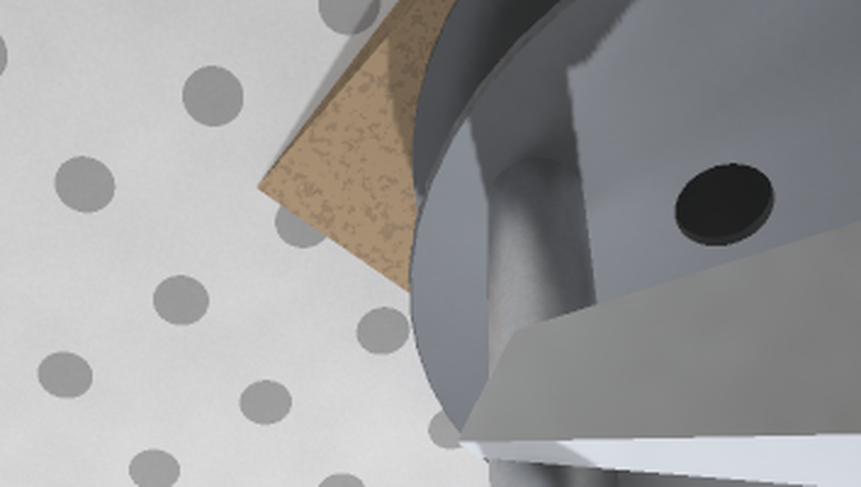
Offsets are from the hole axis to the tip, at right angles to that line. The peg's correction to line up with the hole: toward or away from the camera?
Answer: Away
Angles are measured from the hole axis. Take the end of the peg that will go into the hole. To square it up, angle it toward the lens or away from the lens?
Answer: Toward the lens
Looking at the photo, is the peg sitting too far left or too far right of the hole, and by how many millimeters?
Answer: Too far left, 25.2 mm
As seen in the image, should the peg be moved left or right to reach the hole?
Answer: Right
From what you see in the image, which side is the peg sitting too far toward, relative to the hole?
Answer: The left
